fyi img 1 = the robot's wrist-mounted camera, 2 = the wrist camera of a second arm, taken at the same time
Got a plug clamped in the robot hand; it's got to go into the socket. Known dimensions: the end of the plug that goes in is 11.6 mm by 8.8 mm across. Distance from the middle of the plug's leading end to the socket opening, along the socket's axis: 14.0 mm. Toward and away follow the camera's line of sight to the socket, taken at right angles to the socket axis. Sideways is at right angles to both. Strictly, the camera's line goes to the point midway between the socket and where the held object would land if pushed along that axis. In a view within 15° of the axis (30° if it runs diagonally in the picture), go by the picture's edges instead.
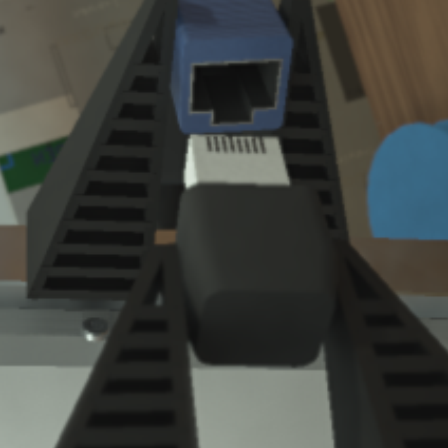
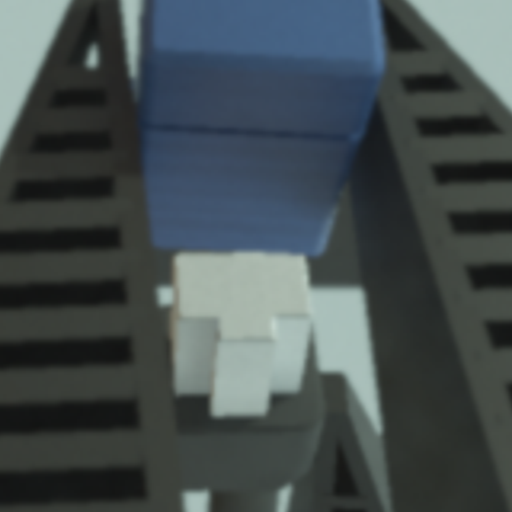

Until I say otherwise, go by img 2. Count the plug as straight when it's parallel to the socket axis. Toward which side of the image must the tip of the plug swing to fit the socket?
Right
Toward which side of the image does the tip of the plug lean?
Left
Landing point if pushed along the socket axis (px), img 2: (261, 201)
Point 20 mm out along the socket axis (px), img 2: (201, 286)
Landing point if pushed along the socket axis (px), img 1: (213, 104)
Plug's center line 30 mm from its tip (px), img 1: (259, 313)
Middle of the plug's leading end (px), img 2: (241, 284)
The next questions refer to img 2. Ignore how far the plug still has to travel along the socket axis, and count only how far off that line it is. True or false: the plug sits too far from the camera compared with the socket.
False
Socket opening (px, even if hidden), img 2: (223, 170)
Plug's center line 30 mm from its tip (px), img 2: (226, 427)
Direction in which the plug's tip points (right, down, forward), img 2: [-0.07, -0.64, -0.77]
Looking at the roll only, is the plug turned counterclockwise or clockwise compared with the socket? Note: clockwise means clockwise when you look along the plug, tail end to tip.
Clockwise
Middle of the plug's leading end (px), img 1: (230, 156)
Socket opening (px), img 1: (234, 86)
